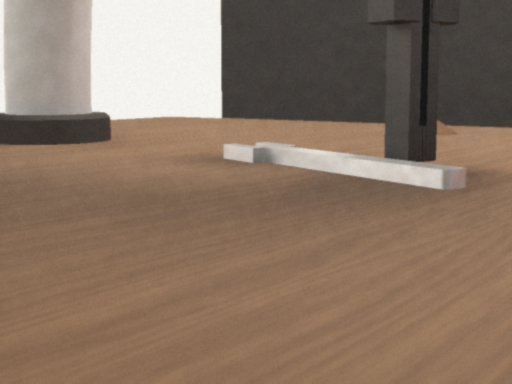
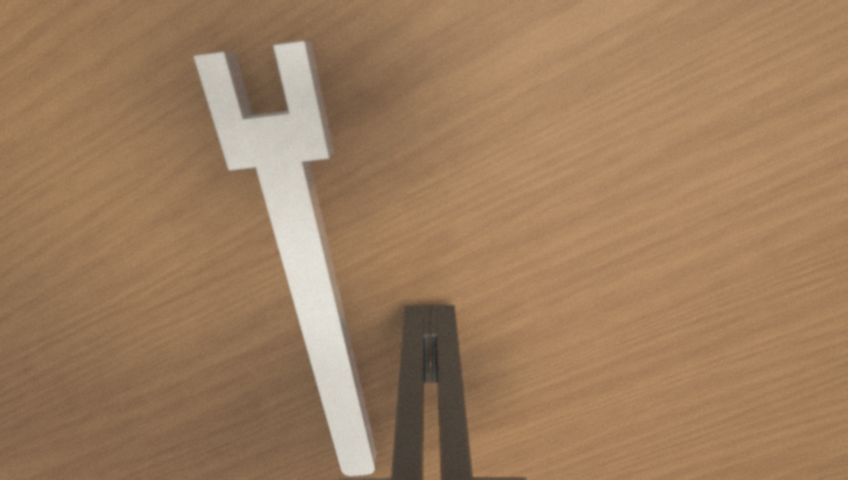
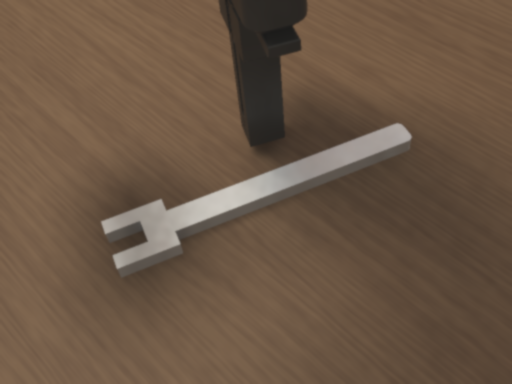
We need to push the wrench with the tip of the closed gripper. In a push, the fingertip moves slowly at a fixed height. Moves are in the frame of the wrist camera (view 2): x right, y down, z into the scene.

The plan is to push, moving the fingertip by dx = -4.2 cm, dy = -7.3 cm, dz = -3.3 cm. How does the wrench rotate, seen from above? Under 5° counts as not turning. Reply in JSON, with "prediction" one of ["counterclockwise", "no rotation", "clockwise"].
{"prediction": "counterclockwise"}

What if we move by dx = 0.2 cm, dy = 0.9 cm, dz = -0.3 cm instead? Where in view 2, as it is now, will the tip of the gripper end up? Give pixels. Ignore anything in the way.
[436, 353]

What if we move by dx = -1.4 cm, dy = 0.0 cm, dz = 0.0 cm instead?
[390, 327]
